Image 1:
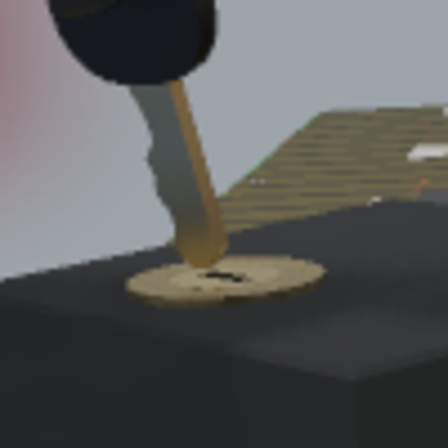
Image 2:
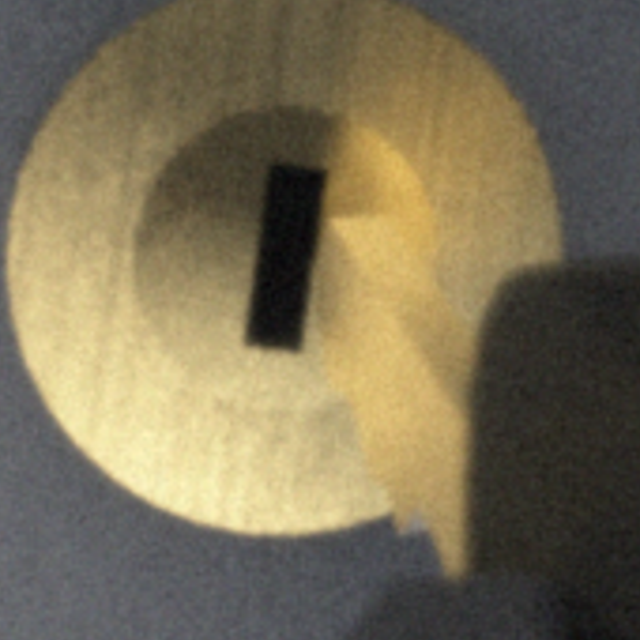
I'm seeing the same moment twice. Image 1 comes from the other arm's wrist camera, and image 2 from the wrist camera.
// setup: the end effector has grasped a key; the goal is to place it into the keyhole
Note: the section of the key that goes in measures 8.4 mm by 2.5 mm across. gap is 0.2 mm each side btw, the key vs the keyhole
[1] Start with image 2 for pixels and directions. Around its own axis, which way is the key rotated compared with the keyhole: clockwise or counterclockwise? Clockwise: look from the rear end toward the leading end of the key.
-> Counterclockwise
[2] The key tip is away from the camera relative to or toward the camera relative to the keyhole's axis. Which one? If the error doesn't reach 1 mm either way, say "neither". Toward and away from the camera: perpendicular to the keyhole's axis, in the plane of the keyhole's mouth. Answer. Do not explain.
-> neither
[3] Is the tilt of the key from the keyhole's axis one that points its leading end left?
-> Yes
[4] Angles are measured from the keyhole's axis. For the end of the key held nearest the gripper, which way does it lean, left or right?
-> right
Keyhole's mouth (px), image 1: (225, 276)
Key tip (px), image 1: (206, 265)
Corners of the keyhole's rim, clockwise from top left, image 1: (196, 275), (213, 271), (254, 278), (237, 282)
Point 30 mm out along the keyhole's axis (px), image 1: (208, 50)
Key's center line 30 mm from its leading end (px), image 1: (143, 51)
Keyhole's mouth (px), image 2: (285, 257)
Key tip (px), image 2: (341, 285)
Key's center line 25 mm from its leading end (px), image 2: (502, 541)
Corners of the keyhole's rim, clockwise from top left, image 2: (269, 161), (329, 169), (302, 354), (242, 346)
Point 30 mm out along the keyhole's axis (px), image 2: (245, 548)
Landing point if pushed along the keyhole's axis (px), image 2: (342, 272)
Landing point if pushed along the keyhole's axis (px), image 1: (207, 280)
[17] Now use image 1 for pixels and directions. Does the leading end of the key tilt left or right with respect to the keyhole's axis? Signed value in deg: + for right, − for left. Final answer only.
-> 11
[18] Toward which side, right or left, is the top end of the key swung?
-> left
